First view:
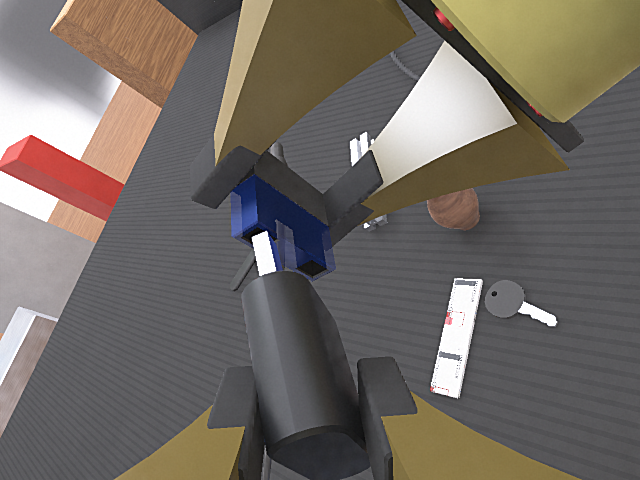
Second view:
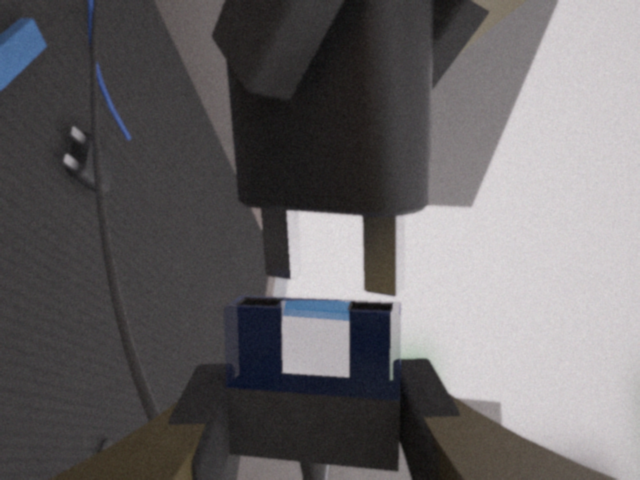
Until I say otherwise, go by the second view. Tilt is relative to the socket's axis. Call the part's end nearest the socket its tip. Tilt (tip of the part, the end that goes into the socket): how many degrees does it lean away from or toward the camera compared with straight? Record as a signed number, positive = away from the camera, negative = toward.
8°
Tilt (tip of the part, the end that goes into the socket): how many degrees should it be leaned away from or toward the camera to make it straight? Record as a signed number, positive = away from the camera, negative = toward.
-8°
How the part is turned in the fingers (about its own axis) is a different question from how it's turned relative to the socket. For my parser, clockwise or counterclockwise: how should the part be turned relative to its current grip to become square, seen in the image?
clockwise
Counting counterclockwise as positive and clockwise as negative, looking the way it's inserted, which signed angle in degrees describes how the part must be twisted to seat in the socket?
20°
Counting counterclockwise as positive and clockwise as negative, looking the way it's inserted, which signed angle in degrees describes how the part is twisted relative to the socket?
-20°
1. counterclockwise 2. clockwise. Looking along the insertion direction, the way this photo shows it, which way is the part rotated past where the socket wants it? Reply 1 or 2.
2
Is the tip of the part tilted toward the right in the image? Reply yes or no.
yes
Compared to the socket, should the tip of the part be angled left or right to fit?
Left.
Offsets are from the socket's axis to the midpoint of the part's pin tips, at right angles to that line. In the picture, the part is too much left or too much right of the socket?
Too much right
